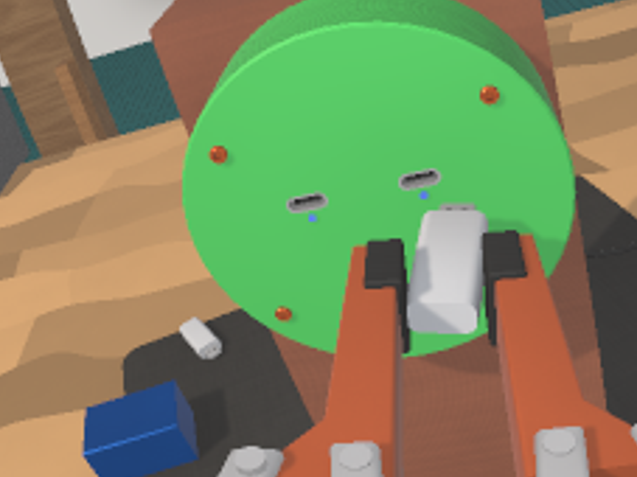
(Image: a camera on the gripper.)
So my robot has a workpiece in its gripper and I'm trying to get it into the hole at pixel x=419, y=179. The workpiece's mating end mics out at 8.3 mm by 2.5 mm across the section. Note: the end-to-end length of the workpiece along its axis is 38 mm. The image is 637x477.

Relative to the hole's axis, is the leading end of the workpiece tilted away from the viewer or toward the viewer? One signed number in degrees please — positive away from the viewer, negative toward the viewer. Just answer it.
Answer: -2
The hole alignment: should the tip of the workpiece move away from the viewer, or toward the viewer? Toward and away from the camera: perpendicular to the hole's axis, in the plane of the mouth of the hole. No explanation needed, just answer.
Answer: toward
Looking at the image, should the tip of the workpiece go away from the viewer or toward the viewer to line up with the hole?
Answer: toward
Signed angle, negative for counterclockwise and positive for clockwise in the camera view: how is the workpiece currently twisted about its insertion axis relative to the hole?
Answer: 9°
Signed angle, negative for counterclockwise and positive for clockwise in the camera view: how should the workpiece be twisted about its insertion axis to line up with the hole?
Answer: -9°
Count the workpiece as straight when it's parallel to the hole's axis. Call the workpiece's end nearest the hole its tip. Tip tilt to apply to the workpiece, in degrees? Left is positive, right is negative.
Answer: +8°
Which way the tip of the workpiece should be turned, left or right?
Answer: It should be turned to the left.
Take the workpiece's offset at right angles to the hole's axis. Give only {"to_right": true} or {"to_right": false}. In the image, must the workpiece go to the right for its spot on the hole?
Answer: {"to_right": false}
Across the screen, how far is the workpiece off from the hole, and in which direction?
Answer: 8.3 mm to the right
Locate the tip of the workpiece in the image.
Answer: [457, 207]
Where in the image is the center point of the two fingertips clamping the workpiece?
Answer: [444, 271]
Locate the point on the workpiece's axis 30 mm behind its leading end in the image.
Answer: [445, 292]
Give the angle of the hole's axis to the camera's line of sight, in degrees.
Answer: 30°
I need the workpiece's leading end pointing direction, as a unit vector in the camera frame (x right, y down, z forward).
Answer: [0.11, -0.44, 0.89]
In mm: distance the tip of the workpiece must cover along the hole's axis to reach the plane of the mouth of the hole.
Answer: 8.6 mm
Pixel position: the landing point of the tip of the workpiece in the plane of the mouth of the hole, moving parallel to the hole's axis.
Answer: [455, 187]
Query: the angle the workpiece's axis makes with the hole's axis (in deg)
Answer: 8°
